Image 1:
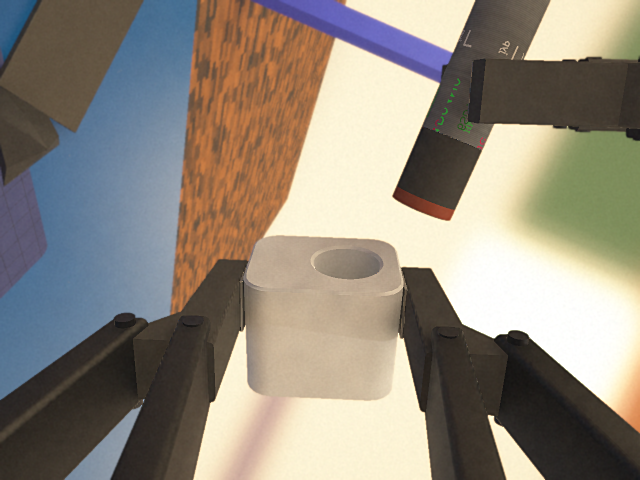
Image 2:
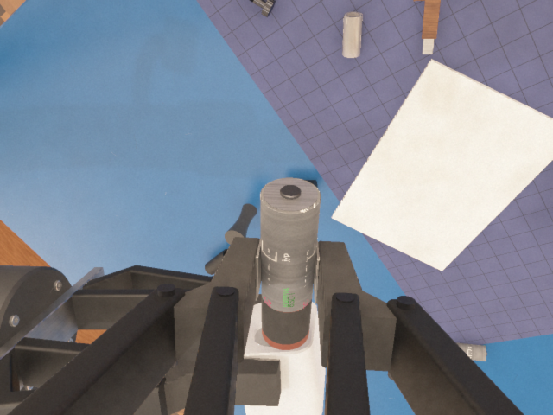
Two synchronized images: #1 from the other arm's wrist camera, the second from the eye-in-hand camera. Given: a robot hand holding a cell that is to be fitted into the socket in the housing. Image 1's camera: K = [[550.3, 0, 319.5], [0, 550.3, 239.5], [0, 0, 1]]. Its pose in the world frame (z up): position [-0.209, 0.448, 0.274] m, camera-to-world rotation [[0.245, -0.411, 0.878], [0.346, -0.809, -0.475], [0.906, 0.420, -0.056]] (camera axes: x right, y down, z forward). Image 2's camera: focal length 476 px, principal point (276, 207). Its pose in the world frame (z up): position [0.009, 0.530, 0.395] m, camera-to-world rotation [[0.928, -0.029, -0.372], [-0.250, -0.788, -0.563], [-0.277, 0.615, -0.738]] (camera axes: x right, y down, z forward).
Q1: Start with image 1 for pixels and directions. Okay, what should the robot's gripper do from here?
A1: Swing the cell's tail end 18 degrees to the left and 14 degrees nearer to the camera, pivoting on its tip. Shift the cell 19.7 mm to the left and 10.8 mm nearer to the camera. Then guide it straight in.
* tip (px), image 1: (420, 209)
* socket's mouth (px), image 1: (346, 261)
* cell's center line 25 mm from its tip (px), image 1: (456, 127)
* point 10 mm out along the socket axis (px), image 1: (348, 229)
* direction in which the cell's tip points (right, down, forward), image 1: [-0.36, 0.90, 0.23]
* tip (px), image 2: (285, 330)
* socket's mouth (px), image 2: (276, 332)
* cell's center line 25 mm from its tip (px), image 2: (287, 285)
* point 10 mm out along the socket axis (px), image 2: (272, 312)
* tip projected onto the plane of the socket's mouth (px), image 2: (290, 360)
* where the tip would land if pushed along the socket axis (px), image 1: (415, 250)
